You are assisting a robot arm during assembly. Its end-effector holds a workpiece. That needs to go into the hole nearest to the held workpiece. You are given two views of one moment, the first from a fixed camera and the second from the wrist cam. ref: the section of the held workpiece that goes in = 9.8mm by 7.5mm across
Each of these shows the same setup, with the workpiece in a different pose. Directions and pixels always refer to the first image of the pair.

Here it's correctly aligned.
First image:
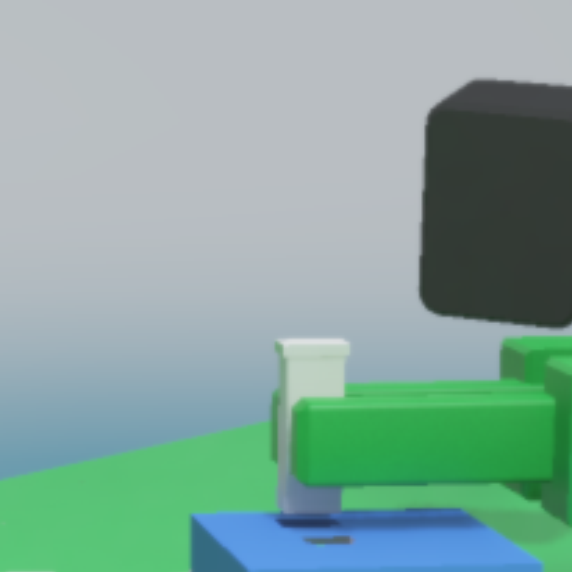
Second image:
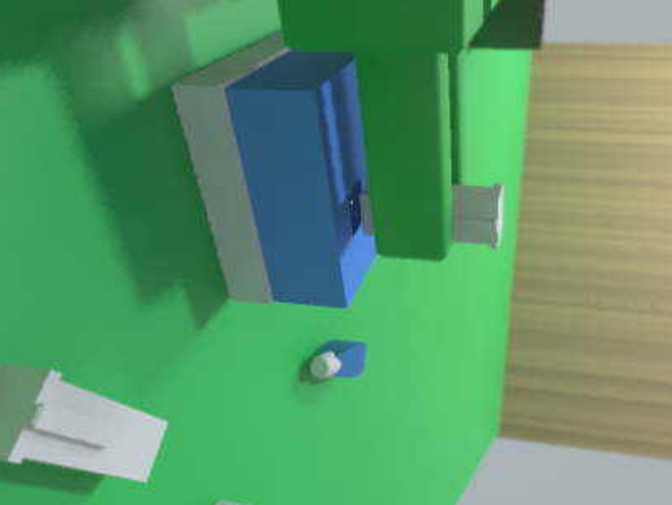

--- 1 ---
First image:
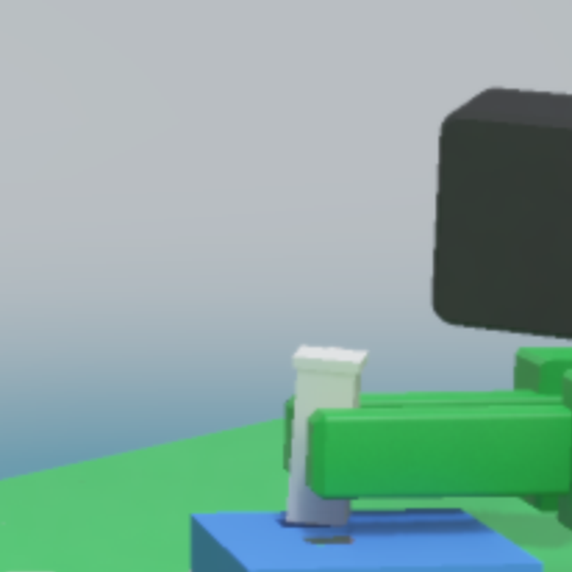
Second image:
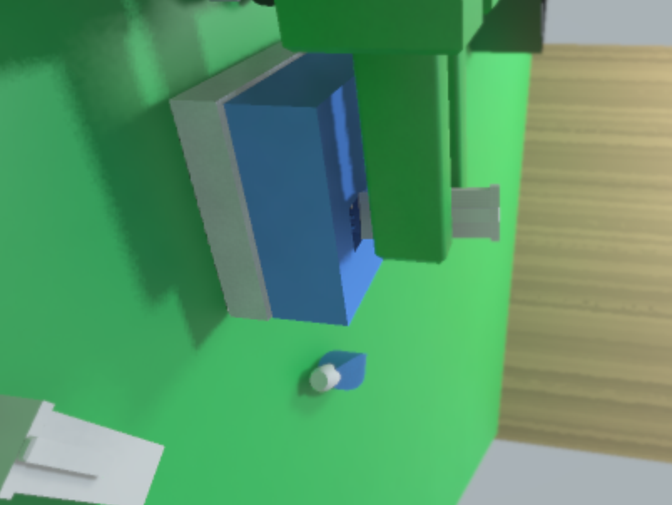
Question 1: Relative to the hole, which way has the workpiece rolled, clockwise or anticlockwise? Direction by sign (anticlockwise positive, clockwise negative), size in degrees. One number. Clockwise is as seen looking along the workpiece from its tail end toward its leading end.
-21

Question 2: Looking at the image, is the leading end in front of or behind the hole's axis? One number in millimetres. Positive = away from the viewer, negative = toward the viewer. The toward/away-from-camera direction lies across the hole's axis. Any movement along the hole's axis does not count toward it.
-1.0

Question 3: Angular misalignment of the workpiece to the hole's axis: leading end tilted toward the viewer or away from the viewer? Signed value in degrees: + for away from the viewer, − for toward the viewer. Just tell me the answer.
6
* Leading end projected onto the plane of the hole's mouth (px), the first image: (318, 524)
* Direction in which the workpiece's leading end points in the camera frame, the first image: [-0.01, 0.95, 0.32]

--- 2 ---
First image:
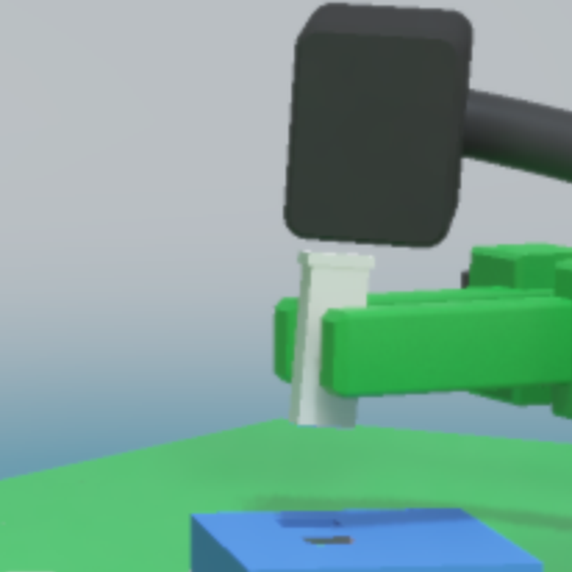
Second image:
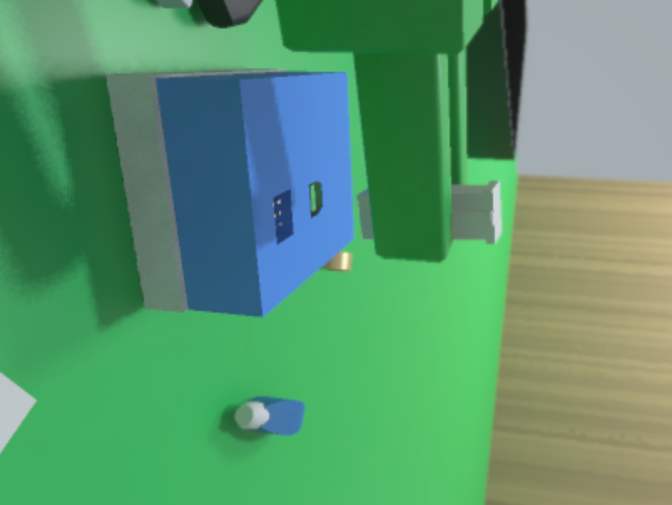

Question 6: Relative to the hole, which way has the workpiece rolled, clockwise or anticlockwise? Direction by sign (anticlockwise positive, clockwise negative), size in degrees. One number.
2

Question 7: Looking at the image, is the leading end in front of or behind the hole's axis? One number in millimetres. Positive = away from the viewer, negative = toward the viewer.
-3.6

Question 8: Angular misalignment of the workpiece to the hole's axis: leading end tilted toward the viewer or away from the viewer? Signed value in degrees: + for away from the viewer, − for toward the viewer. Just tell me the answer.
-4
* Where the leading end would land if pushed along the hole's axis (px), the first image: (319, 526)
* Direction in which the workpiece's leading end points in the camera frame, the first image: [-0.06, 0.99, 0.14]
